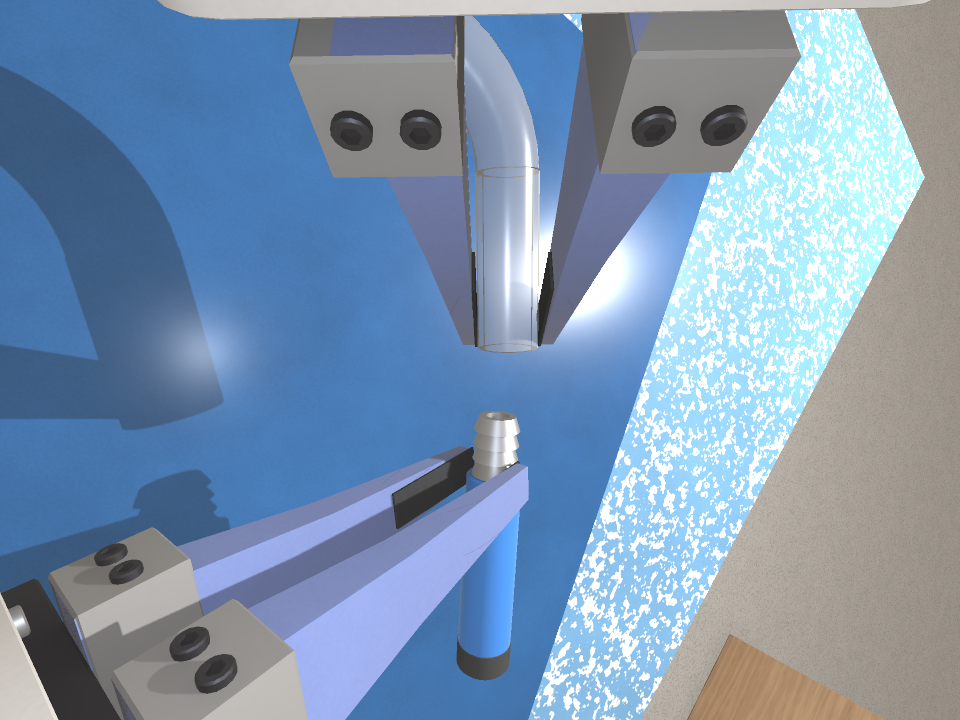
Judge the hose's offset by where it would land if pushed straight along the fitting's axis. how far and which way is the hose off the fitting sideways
1.6 mm right
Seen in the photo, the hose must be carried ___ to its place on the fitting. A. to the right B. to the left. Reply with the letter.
B
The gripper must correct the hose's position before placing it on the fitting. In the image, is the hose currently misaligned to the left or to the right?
To the right
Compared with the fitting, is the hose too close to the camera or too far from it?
Too far
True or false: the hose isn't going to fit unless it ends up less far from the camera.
True
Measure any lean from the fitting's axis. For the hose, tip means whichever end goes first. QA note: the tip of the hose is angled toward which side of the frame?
Right
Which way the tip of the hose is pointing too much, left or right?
It points too much to the right.
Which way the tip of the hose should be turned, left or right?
It should be turned to the left.
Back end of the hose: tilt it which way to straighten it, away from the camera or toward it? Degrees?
Away from the camera, 1.8°
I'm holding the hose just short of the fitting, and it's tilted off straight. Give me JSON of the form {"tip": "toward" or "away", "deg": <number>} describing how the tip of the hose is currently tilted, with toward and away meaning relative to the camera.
{"tip": "away", "deg": 1.8}
